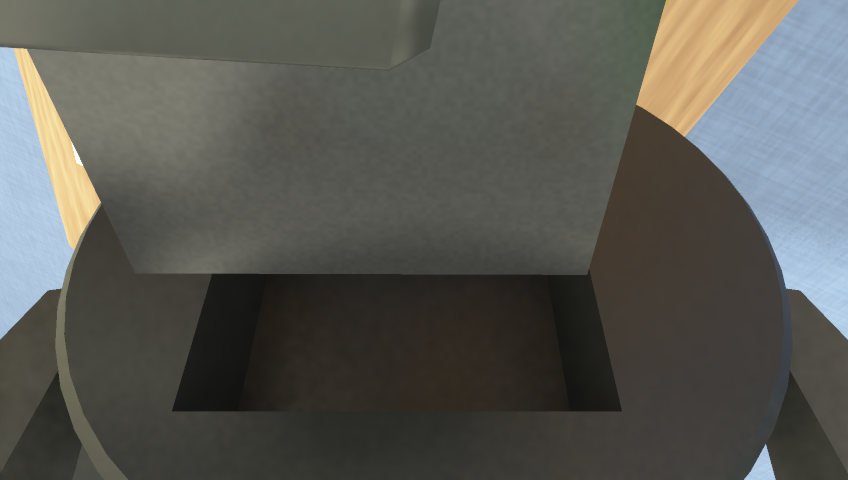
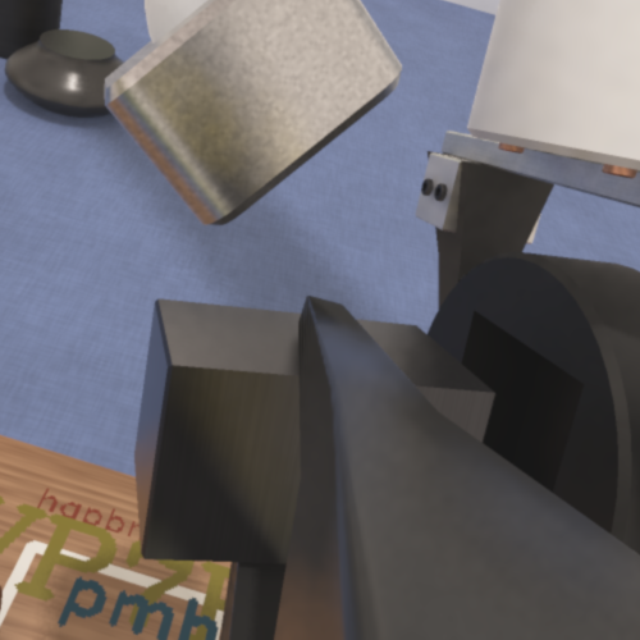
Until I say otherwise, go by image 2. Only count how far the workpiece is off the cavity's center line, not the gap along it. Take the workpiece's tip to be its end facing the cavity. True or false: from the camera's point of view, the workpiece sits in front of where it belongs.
True
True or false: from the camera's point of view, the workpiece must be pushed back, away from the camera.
True
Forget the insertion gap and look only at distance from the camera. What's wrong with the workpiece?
Too close to the camera.
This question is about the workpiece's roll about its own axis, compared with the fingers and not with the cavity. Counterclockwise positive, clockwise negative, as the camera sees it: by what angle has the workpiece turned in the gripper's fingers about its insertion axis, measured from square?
4.0°
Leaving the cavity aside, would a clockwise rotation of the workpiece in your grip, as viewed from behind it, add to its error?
No
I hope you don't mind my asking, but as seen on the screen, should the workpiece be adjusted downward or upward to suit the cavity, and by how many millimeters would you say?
Upward, 1.0 mm
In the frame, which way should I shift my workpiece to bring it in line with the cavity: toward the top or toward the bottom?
top
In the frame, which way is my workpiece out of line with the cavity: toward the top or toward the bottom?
bottom
